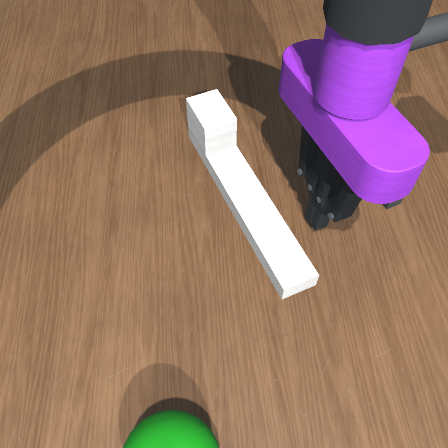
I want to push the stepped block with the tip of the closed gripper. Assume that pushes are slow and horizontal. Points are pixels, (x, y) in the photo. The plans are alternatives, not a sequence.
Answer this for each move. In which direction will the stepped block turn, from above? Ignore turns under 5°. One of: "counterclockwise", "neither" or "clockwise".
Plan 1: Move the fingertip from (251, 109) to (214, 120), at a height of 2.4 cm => counterclockwise
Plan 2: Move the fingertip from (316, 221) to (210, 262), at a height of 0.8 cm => clockwise
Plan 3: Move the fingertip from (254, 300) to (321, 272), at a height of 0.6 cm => counterclockwise
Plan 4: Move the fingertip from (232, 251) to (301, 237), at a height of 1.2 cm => counterclockwise
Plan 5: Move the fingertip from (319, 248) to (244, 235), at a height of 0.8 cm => clockwise
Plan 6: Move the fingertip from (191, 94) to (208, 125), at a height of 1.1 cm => neither
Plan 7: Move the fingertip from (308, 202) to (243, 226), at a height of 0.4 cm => clockwise
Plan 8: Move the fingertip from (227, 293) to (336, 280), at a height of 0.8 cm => counterclockwise
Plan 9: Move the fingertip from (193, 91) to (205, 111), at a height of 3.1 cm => neither
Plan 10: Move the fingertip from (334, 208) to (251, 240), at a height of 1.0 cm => clockwise
